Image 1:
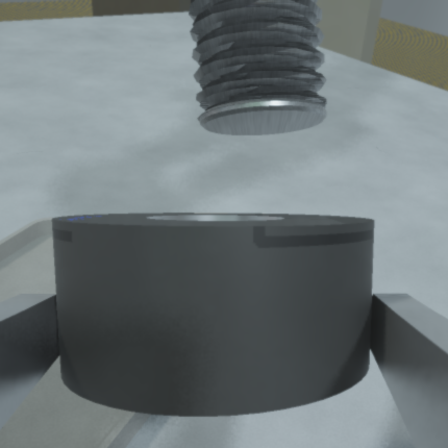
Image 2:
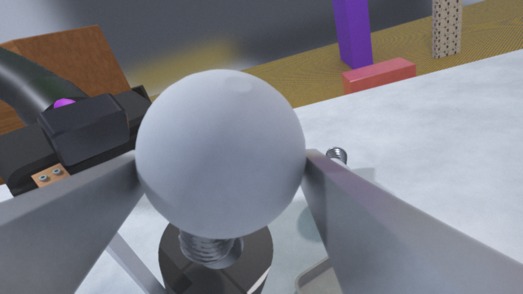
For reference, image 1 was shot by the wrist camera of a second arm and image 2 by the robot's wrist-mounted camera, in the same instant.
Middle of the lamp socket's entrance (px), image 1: [216, 217]
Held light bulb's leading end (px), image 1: [263, 124]
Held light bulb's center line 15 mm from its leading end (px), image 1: [258, 45]
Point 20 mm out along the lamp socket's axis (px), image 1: [215, 113]
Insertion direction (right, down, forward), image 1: [-0.01, 0.99, 0.16]
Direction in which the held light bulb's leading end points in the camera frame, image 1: [0.07, 0.99, 0.09]
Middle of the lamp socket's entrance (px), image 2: [218, 244]
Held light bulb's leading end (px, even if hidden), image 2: [206, 239]
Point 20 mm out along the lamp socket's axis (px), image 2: [219, 224]
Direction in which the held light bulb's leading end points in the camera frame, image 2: [-0.23, 0.72, 0.66]
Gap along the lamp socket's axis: 18.3 mm
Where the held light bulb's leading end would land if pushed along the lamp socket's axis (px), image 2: [206, 257]
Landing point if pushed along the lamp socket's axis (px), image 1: [263, 217]
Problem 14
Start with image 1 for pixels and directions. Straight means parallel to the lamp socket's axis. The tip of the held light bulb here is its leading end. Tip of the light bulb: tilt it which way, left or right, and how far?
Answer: 4° to the left
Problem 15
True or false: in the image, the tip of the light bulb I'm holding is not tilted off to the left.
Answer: True
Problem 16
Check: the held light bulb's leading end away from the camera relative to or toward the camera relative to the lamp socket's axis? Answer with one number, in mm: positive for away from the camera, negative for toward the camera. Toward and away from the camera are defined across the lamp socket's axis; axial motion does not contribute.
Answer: 0.7
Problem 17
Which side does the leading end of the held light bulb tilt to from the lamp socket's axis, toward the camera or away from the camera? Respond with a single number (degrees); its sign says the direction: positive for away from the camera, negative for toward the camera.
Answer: -4
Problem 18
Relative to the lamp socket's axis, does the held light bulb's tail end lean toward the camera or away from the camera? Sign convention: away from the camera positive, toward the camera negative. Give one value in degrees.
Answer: 4
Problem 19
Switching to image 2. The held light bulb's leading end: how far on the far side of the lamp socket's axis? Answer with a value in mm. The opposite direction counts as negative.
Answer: -7.2
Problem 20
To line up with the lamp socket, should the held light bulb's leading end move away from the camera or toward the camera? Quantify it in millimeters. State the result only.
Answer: Away, 7.2 mm
